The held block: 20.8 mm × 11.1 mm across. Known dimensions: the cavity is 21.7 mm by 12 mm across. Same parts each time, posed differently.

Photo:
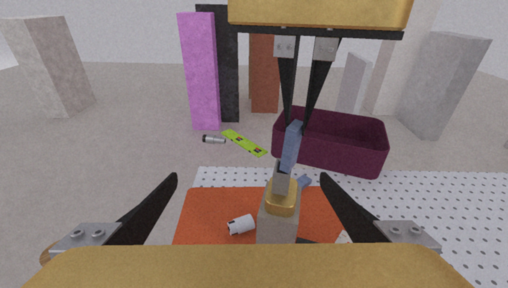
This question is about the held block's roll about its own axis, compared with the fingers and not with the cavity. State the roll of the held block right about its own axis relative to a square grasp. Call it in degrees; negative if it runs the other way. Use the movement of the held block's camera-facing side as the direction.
-13
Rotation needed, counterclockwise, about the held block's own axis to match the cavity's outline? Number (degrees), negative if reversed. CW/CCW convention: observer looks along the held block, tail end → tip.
18
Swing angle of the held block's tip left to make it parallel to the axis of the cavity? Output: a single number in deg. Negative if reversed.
-3
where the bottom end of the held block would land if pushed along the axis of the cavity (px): (287, 167)
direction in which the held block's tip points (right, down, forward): [-0.05, 0.79, 0.61]

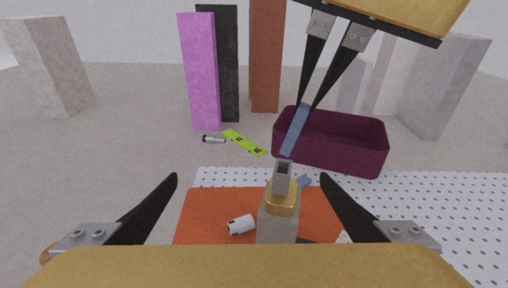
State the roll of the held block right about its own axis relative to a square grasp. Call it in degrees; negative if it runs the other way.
0
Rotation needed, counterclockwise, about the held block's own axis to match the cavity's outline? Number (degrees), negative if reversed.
5
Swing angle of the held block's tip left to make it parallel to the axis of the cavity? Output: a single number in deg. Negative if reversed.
-14
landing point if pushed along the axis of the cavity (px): (283, 163)
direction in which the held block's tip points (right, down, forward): [-0.26, 0.77, 0.58]

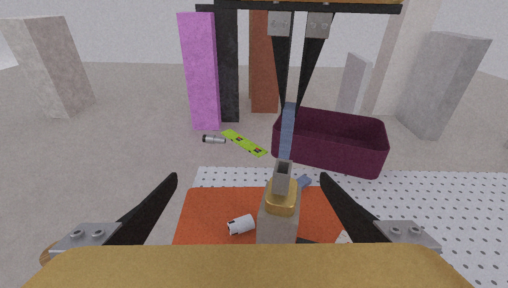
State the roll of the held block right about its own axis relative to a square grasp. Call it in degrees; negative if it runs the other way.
0
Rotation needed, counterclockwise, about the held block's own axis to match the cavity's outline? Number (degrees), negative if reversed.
0
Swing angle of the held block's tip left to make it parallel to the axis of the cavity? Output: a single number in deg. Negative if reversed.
0
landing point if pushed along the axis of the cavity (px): (283, 166)
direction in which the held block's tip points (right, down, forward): [-0.02, 0.84, 0.54]

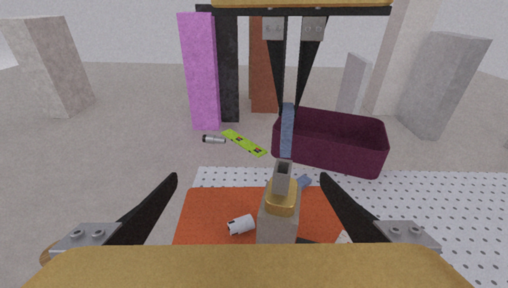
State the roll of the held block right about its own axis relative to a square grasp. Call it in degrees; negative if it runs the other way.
8
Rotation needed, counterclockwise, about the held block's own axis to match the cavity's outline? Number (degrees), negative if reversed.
-8
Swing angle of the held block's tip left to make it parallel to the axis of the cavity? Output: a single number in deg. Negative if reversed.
2
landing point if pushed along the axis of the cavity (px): (283, 162)
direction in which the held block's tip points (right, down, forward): [0.02, 0.84, 0.55]
